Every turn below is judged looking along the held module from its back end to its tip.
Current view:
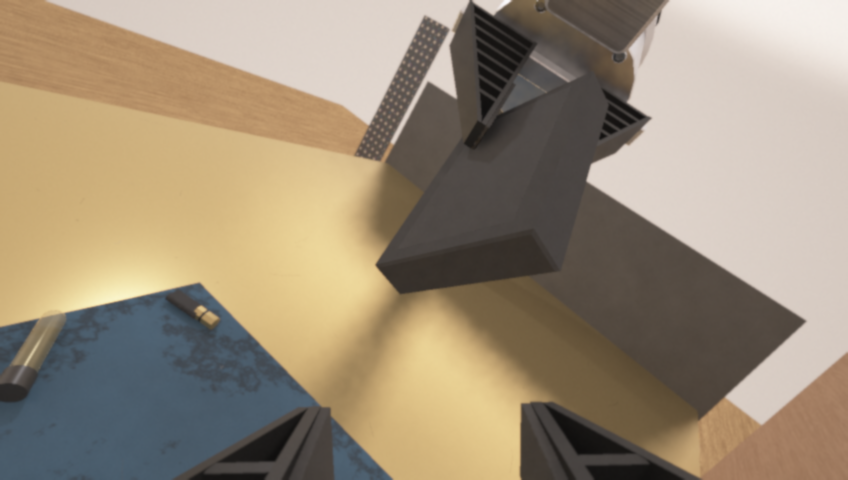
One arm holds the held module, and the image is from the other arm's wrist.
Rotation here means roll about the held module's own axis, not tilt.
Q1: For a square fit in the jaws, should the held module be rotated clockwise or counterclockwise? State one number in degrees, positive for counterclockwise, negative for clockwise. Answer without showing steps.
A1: -29

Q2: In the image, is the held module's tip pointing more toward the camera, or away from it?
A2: Toward
